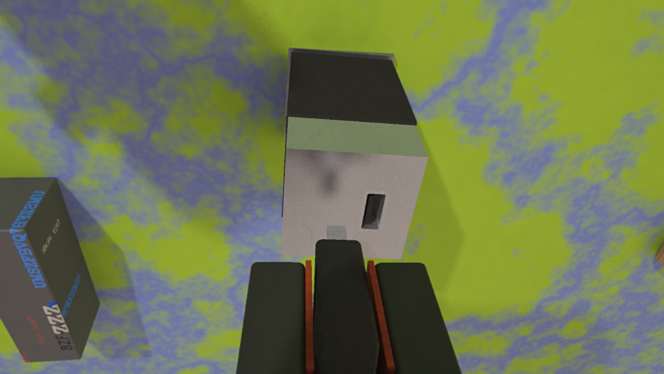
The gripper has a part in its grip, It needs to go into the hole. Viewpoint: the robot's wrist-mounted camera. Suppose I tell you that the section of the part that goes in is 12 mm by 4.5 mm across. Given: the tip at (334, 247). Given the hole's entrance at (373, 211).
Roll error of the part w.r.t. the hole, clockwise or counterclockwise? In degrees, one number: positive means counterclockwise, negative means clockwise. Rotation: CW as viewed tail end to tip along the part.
+3

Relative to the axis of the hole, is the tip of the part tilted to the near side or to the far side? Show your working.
If it were straight, the part would be seen about 44° from end-on
It's seen about 29° from end-on
Its tail end leans 44 - 29 = 15° to the near side, so its tip points to the far side
Final answer: far side

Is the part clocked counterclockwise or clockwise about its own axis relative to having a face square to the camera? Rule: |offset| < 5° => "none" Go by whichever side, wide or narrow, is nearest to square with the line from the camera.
clockwise

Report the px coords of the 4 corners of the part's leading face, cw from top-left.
(326, 224), (345, 225), (342, 268), (324, 268)

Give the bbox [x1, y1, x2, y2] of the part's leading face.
[324, 224, 345, 268]

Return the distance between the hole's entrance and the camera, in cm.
12.2 cm

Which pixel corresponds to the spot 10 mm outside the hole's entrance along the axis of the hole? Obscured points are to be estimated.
(377, 237)

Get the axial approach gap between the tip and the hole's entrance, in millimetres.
13.0 mm

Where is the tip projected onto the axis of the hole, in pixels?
(379, 245)

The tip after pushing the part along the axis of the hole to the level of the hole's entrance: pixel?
(332, 213)
